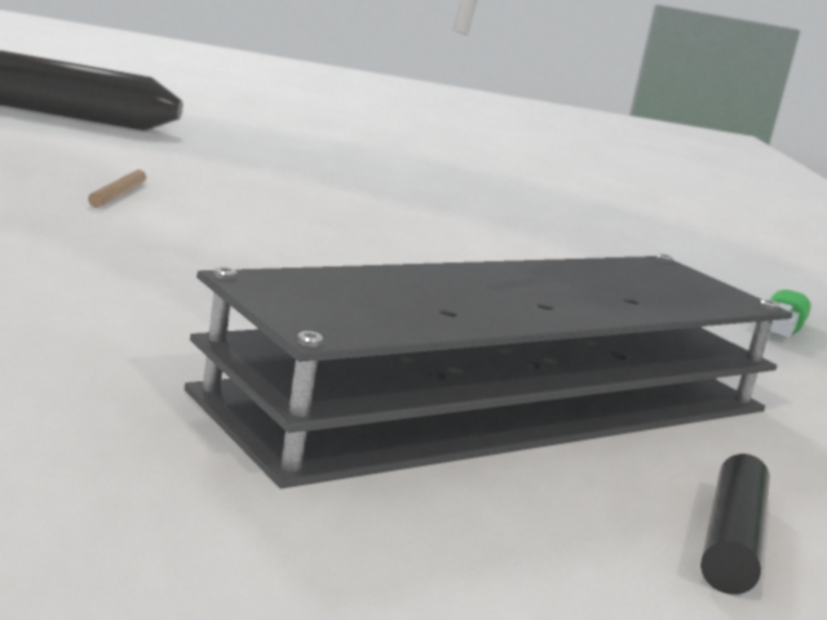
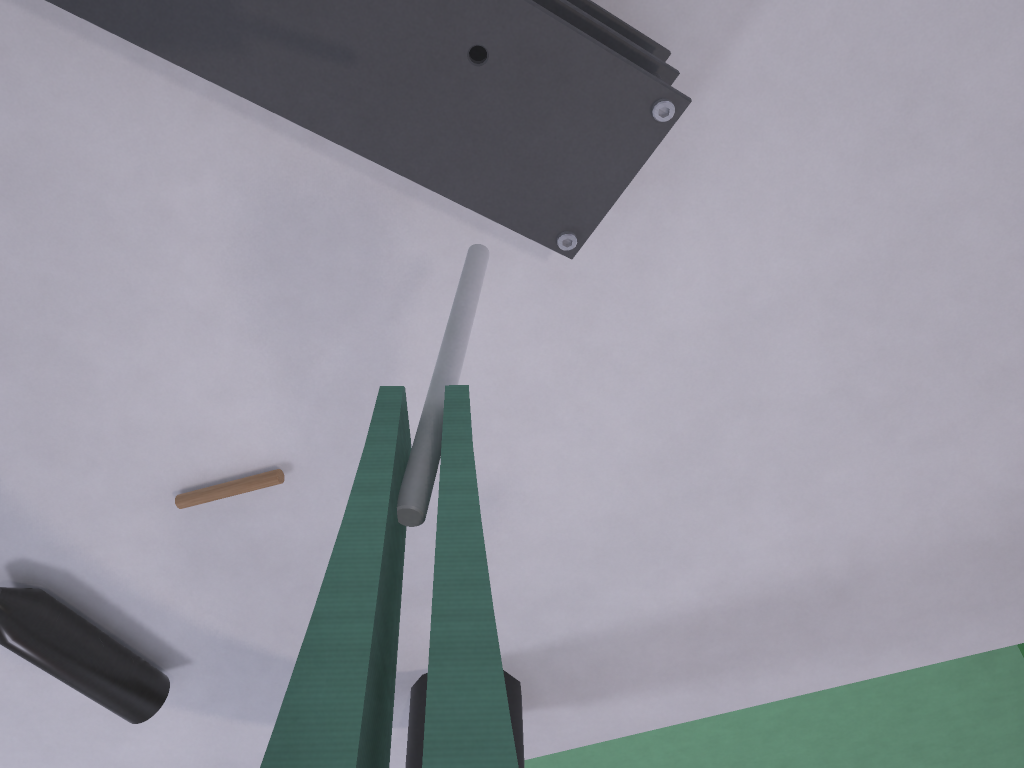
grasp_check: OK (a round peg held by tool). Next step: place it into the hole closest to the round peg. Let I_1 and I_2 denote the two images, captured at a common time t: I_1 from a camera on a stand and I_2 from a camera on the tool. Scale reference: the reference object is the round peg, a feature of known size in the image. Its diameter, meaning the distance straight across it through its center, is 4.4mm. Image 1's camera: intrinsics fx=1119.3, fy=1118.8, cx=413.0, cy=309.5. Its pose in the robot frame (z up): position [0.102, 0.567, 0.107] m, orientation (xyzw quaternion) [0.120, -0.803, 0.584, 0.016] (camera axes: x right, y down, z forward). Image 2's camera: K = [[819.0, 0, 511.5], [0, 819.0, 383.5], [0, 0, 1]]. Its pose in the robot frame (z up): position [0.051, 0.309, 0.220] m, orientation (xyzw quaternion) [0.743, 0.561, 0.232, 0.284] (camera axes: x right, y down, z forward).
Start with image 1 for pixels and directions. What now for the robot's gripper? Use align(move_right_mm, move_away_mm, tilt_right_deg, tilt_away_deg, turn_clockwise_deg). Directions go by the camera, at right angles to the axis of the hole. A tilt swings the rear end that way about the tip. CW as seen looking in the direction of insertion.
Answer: align(10.1, -3.8, -5, -6, 0)
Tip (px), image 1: (459, 33)
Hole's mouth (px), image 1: (448, 313)
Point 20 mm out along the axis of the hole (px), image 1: (461, 241)
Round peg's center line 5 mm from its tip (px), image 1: (465, 13)
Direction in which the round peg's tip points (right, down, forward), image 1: [-0.26, 0.94, 0.21]
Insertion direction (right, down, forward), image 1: [-0.17, 0.93, 0.32]
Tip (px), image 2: (478, 252)
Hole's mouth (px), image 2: (478, 55)
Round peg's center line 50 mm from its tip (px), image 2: (432, 427)
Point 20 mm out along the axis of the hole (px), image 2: (477, 88)
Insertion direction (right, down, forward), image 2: [-0.03, -0.68, 0.73]
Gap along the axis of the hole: 71.7 mm
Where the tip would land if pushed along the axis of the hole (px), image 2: (479, 97)
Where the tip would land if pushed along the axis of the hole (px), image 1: (412, 301)
